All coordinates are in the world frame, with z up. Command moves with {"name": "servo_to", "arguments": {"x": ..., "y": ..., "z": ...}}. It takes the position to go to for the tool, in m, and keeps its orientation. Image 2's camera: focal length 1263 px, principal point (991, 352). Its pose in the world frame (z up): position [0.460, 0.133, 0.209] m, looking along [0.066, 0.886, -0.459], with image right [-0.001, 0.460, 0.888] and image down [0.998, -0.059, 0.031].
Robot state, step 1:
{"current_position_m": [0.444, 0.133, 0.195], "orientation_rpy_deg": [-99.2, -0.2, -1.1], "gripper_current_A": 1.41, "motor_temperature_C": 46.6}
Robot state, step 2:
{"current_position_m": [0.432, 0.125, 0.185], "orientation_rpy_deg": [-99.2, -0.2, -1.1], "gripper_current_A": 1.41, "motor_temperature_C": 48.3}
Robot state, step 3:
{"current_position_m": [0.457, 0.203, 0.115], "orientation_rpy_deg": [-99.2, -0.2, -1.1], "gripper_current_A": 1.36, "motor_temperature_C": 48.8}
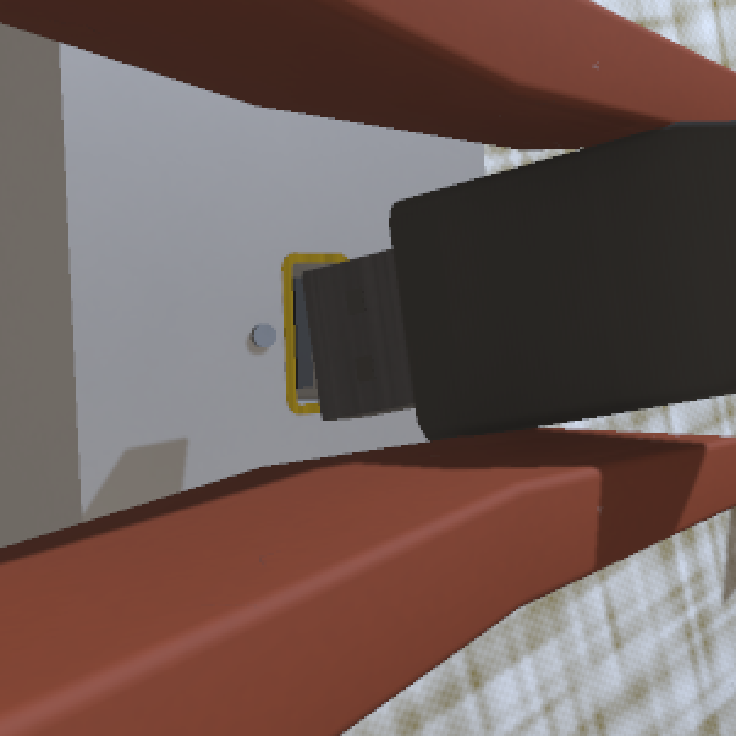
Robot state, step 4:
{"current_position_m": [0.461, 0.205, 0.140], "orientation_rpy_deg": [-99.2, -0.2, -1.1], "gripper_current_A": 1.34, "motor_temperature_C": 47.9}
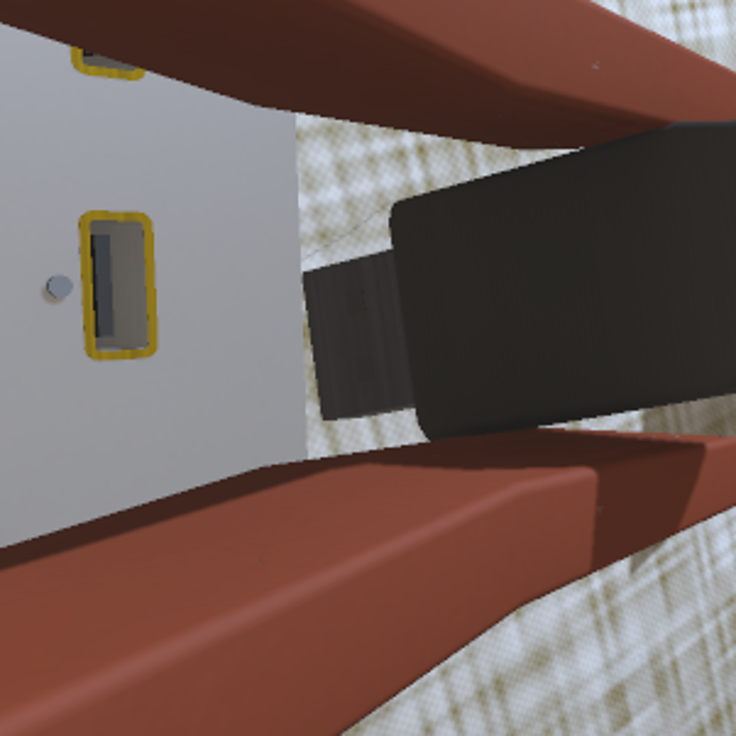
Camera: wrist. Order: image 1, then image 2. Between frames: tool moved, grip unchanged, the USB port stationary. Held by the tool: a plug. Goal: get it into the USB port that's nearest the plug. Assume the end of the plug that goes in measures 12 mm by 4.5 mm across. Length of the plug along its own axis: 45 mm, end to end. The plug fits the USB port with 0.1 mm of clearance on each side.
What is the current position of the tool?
[0.461, 0.205, 0.140]
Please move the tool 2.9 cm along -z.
{"name": "servo_to", "arguments": {"x": 0.461, "y": 0.205, "z": 0.111}}
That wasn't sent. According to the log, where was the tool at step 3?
[0.457, 0.203, 0.115]
